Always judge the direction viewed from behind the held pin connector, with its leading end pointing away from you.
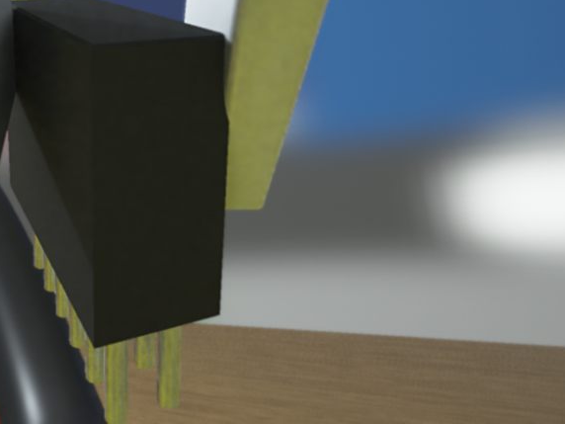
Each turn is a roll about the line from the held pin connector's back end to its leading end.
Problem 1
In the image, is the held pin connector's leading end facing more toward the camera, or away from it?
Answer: away
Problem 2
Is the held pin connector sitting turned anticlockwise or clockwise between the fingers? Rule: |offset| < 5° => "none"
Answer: anticlockwise
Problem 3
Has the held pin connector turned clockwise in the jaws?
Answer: no
